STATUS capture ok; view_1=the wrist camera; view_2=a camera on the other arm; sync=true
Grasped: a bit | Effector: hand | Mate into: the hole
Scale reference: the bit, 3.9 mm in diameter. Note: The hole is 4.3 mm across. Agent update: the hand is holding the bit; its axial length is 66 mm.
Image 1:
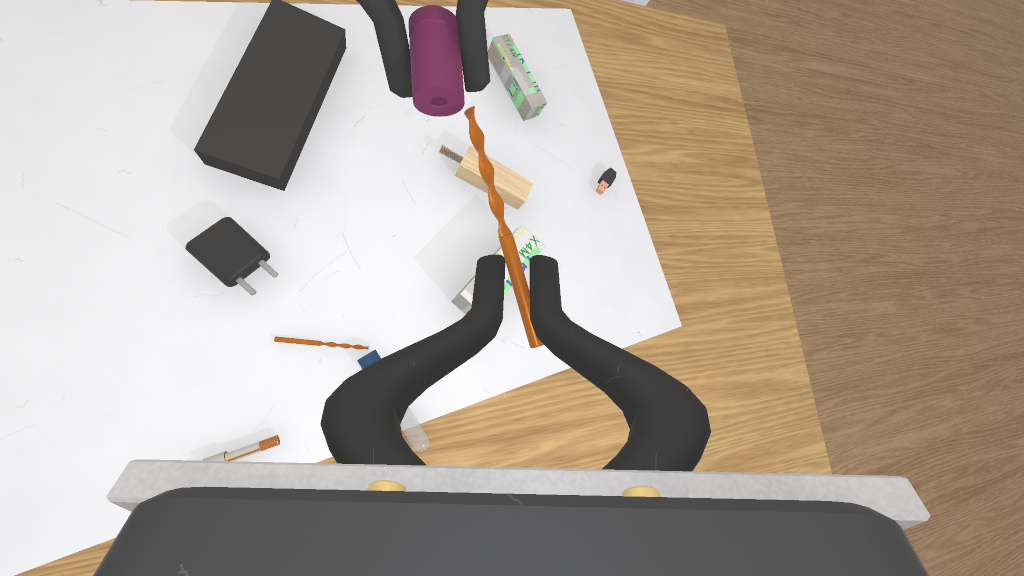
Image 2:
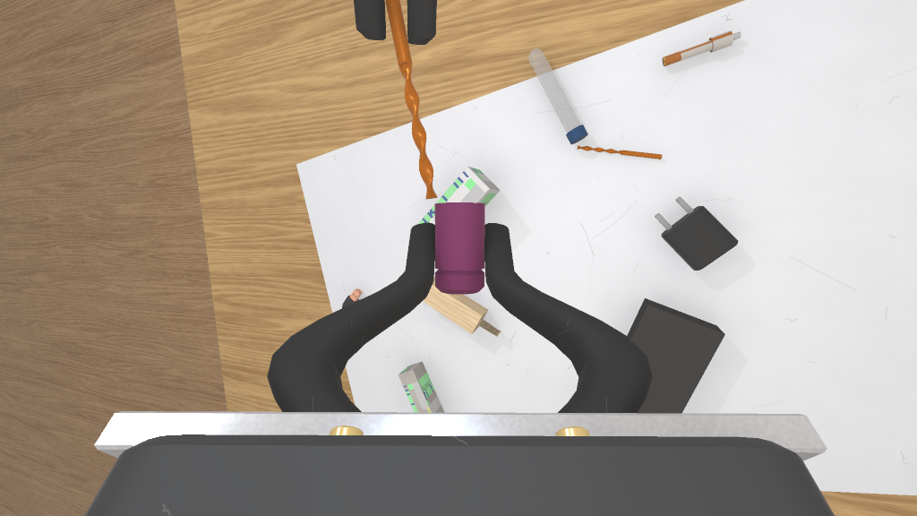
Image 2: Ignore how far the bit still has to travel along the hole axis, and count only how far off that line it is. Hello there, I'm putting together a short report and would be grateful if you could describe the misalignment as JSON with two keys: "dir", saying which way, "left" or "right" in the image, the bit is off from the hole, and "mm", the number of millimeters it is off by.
{"dir": "left", "mm": 7.7}
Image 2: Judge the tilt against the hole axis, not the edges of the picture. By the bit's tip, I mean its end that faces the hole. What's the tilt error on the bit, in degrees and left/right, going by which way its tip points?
11.1° right
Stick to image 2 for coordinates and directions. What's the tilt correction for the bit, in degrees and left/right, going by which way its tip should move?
11.1° left
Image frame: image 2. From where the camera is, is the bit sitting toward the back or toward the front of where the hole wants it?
back
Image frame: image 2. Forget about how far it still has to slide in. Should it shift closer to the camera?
Yes
